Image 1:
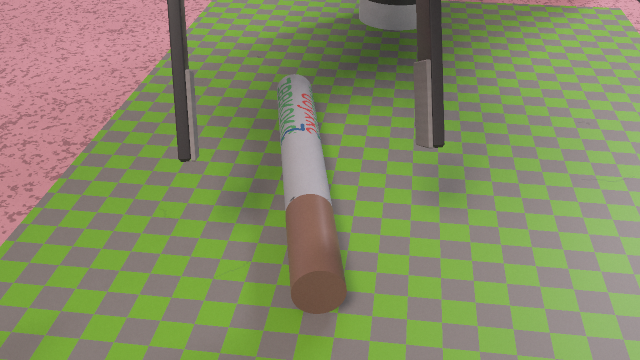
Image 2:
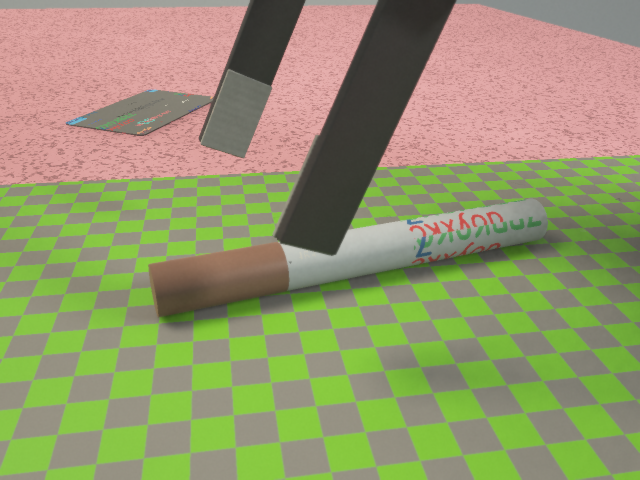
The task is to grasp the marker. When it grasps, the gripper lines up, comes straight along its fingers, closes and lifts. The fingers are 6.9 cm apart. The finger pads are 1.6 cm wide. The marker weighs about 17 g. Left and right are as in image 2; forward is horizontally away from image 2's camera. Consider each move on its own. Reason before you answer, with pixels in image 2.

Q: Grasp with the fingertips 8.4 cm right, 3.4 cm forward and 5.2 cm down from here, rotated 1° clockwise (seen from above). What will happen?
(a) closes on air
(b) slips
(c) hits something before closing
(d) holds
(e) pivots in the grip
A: Open fingertips: (437, 241) and (548, 331)
Their height above the table: -1.6 cm
Way in: a finger hits the table at (471, 202).
Answer: c

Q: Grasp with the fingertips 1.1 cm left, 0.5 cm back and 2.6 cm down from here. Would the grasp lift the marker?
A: Open fingertips: (193, 227) and (256, 339)
Their height above the table: 1.0 cm
Way in: clear.
The fingers overlap it by 1.1 cm from their tips.
Width at the pads: 1.5 cm
Once gripped, the pads press on it head-on.
Weight: about 17 g
Center of mass: (364, 251)
The pads can hold that.
Answer: Yes
